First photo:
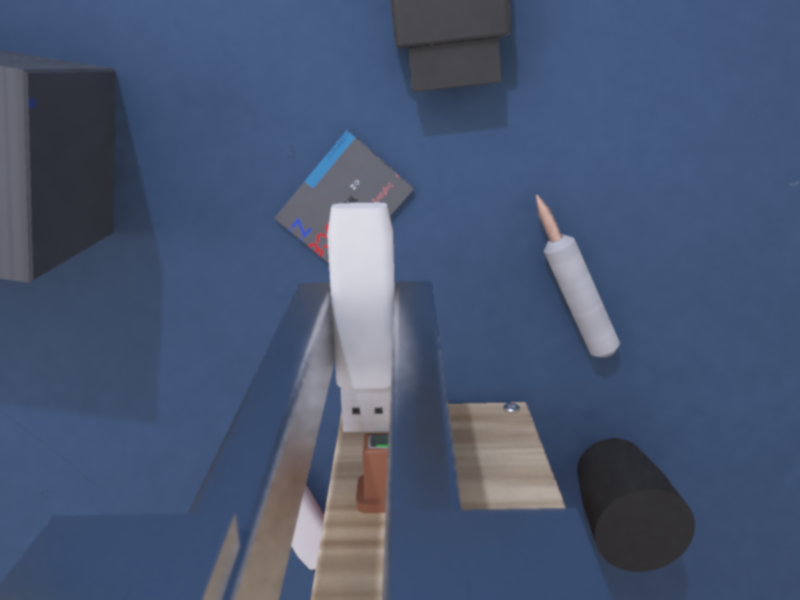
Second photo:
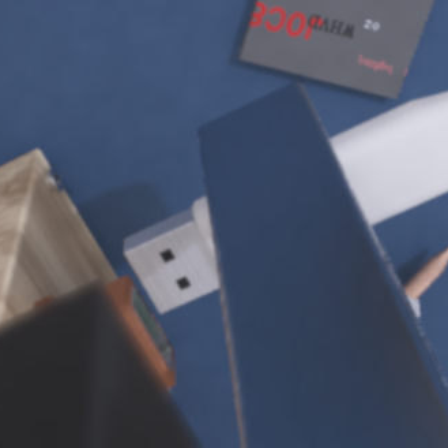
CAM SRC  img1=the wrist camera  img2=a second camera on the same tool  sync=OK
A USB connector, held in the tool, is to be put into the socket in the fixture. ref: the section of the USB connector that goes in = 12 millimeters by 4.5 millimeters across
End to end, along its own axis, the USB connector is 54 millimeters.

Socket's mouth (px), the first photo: (396, 441)
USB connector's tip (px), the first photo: (368, 427)
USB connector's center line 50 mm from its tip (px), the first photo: (359, 222)
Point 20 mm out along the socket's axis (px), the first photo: (394, 363)
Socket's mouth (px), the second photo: (152, 328)
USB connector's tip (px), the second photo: (141, 276)
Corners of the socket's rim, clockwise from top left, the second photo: (133, 287), (170, 349), (171, 370), (133, 306)
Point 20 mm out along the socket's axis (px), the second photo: (272, 275)
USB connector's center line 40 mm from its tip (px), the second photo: (383, 166)
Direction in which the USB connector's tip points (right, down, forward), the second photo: [-0.89, 0.44, 0.15]
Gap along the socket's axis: 1.7 mm
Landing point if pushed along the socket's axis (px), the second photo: (132, 280)
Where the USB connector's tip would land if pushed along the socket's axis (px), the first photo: (369, 433)
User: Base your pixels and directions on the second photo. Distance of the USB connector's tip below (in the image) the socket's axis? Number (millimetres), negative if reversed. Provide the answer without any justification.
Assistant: -7.6
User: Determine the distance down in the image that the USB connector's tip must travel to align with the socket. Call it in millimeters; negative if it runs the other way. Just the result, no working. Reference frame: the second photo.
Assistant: 7.6
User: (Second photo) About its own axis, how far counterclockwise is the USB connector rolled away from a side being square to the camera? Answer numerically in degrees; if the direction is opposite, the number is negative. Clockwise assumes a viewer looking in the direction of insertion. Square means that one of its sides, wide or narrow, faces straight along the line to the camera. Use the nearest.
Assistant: 29
